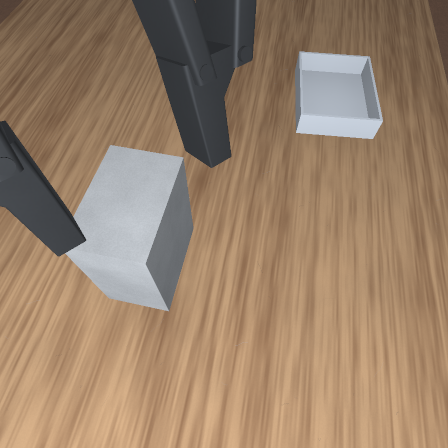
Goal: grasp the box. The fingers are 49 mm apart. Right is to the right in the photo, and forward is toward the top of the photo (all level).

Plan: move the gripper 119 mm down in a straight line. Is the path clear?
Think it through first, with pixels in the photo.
Path of the gripper's tip: (141, 190) to (177, 293)
Height above the table: 135 mm to 17 mm
After 62 mm, a finger hits the box at (103, 255).
Answer: No.
